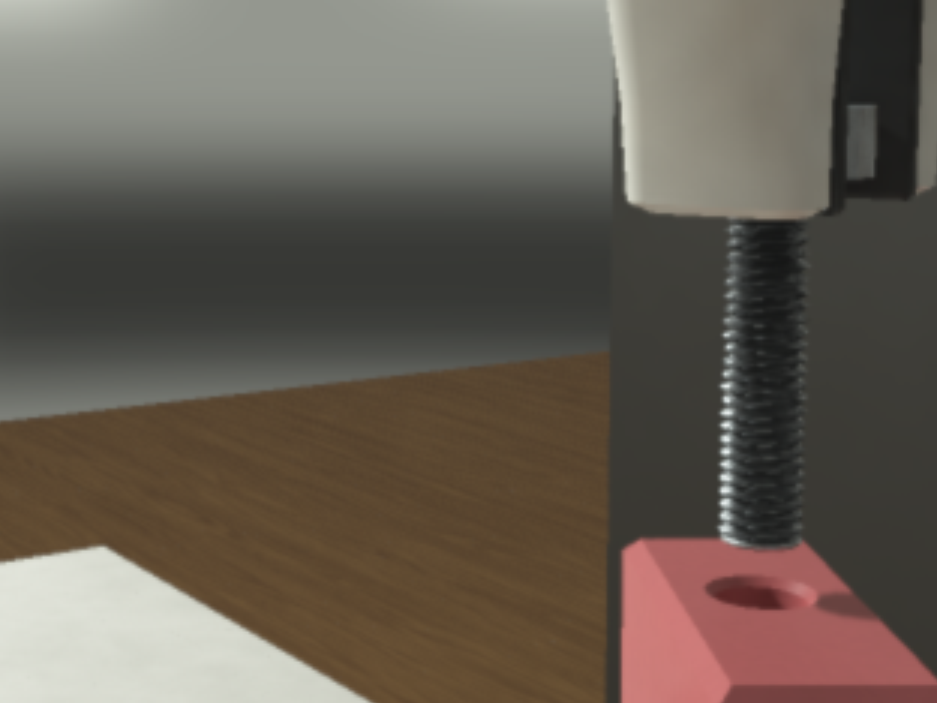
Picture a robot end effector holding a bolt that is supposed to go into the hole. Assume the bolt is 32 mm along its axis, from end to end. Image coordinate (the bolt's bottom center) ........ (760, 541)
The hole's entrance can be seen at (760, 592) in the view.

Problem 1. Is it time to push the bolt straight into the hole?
Yes. It's lined up and straight, so push it straight in.
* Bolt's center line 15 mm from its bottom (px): (765, 338)
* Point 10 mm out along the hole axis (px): (764, 458)
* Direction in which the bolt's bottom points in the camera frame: [0.00, 1.00, 0.09]
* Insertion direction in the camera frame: [0.00, 1.00, 0.10]
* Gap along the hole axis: 4 mm
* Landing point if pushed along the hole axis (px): (759, 593)
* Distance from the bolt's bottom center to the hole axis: 0 mm
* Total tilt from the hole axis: 0 degrees
